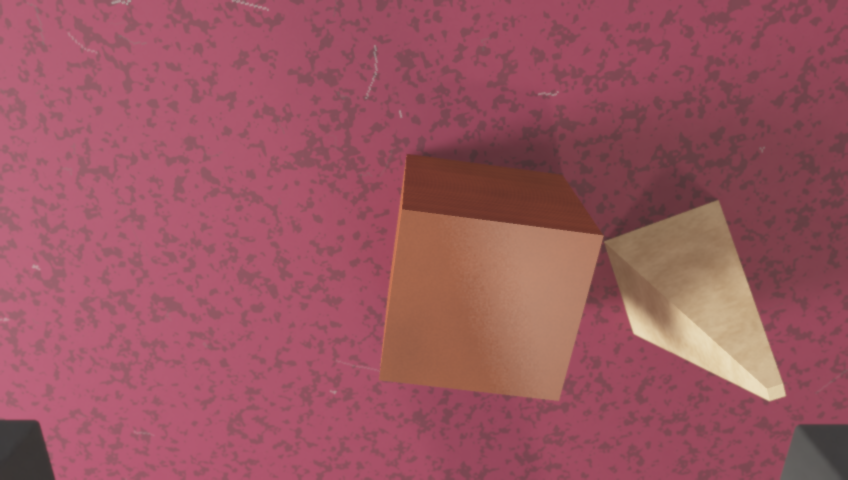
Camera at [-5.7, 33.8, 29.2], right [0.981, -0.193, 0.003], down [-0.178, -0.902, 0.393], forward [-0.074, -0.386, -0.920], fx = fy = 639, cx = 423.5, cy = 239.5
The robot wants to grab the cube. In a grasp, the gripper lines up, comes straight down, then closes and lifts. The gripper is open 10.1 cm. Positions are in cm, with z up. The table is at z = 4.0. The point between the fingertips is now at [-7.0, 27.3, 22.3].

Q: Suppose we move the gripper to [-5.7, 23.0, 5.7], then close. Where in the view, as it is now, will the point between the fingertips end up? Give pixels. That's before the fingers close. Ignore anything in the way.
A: [473, 251]

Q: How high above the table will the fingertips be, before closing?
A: 1.7 cm

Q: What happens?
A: It's held firmly, and lifts cleanly.
